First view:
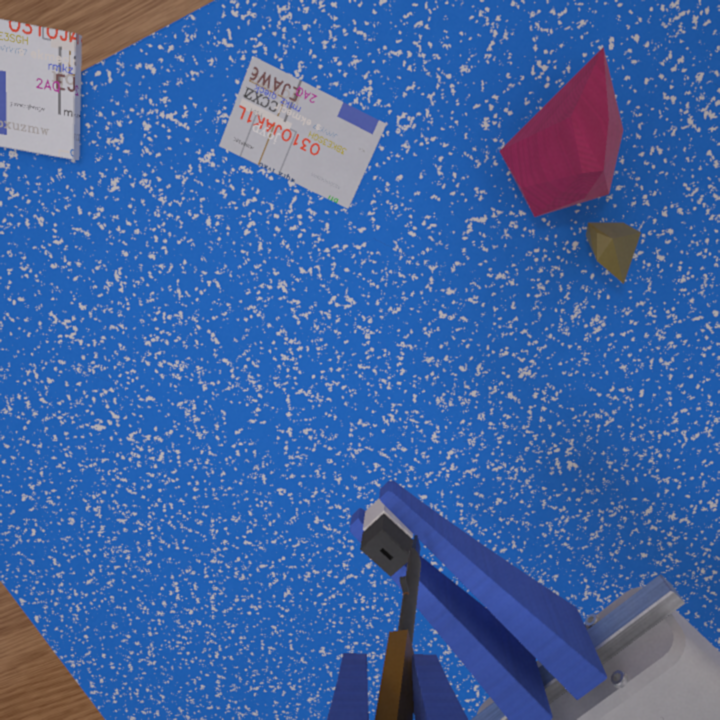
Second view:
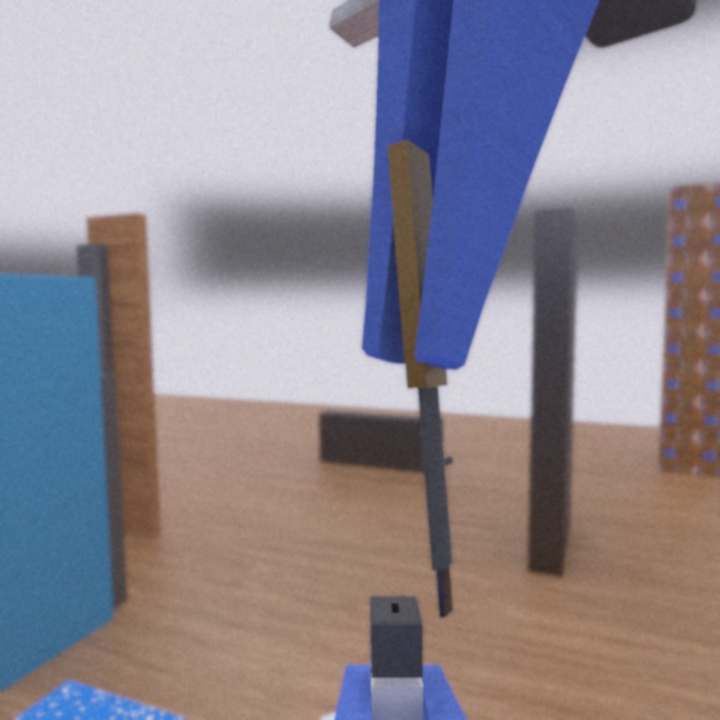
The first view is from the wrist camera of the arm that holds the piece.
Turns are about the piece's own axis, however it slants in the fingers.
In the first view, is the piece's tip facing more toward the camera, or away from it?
Away

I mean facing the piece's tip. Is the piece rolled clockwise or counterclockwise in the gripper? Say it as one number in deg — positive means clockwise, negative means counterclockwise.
15

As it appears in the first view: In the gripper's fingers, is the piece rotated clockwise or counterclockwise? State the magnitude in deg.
Counterclockwise, 15 degrees

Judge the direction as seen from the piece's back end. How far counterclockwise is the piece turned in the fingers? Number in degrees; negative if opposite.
15

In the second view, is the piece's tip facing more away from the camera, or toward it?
Away
